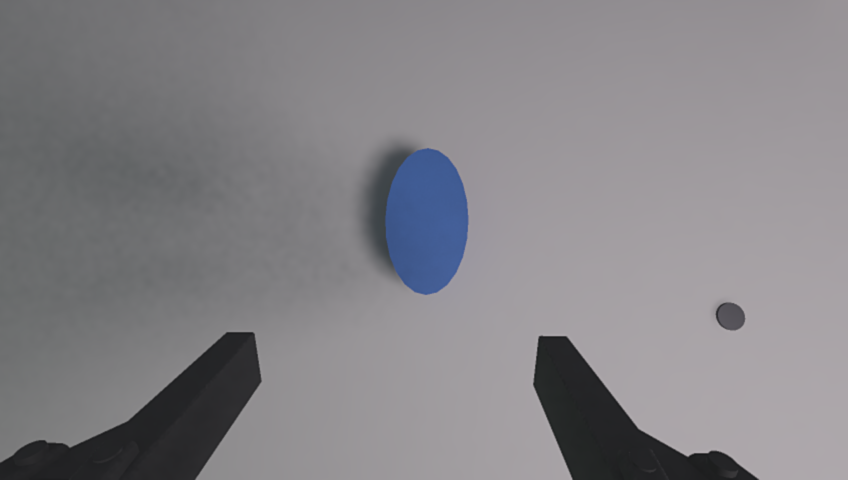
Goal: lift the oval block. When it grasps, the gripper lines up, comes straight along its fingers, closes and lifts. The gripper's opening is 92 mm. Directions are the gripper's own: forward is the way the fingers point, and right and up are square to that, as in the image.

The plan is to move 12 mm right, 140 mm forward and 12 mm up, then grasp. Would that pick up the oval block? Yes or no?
Yes

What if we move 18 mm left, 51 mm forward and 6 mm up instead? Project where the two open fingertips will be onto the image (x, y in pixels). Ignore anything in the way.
(269, 279) and (466, 281)
